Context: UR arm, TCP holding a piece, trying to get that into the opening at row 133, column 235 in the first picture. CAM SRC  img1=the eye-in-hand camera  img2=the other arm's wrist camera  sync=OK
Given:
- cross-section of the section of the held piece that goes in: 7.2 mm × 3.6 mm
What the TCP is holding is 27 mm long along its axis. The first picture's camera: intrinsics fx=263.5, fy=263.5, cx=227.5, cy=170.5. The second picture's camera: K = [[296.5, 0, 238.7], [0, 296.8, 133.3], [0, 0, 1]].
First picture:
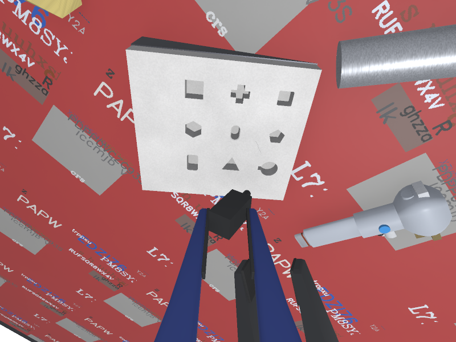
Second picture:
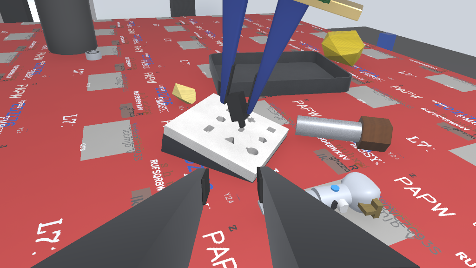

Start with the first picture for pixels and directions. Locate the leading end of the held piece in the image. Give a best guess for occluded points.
[247, 195]

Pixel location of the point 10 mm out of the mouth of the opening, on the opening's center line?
[235, 142]

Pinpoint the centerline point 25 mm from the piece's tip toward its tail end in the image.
[221, 223]

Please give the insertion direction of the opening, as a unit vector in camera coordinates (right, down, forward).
[0.00, -0.59, 0.81]

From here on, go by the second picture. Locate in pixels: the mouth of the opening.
[241, 129]

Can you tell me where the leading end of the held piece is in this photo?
[242, 126]

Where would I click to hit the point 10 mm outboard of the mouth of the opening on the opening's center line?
[243, 120]

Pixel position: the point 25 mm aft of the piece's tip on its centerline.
[235, 96]

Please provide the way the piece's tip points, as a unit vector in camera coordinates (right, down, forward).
[0.24, 0.92, 0.32]

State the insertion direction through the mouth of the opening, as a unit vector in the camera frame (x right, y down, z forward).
[-0.22, 0.78, 0.58]

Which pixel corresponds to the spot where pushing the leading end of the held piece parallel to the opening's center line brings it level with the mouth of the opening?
[237, 146]

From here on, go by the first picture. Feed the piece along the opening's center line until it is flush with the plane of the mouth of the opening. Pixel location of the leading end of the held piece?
[245, 172]

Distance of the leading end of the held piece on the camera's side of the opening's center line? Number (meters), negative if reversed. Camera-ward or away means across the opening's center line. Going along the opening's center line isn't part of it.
-0.025

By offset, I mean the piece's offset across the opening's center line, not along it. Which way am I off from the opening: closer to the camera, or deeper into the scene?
Deeper into the scene.

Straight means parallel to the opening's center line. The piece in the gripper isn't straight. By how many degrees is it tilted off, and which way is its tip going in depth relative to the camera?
10°, tip away from the camera

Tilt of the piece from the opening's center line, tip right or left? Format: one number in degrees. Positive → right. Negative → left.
30

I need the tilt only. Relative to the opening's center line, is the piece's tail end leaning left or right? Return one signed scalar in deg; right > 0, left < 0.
-30
